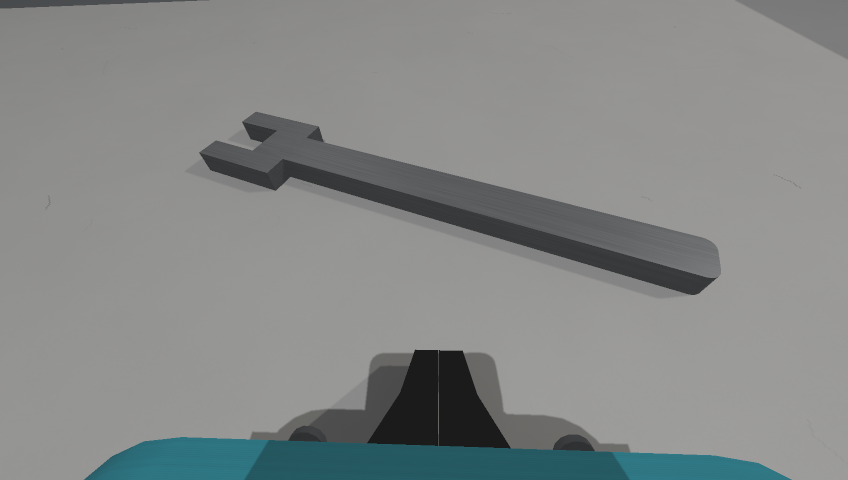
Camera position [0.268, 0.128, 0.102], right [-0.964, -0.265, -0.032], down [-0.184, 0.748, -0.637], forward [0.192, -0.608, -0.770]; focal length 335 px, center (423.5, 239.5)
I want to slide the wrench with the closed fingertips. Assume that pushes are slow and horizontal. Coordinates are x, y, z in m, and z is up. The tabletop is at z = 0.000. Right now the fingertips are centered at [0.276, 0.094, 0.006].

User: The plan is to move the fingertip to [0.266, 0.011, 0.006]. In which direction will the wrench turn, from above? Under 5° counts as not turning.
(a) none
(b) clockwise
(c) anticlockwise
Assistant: c

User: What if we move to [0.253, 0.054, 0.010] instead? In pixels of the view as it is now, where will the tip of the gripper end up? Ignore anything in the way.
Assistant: [535, 259]

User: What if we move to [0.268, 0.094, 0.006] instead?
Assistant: [469, 368]
